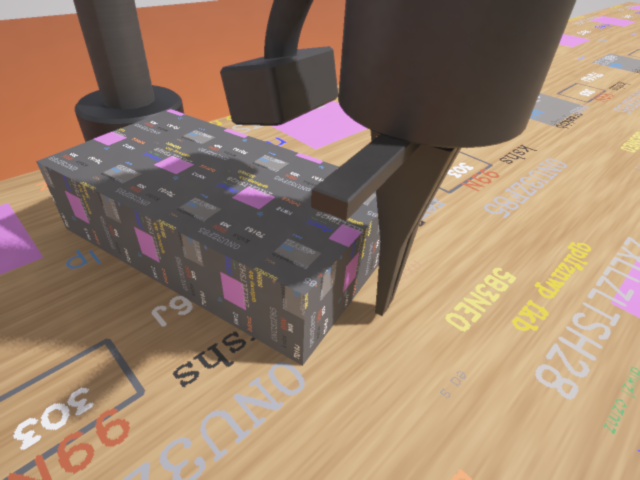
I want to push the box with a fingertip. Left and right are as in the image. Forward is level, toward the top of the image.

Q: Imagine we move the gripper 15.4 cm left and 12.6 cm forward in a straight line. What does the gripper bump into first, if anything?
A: The box
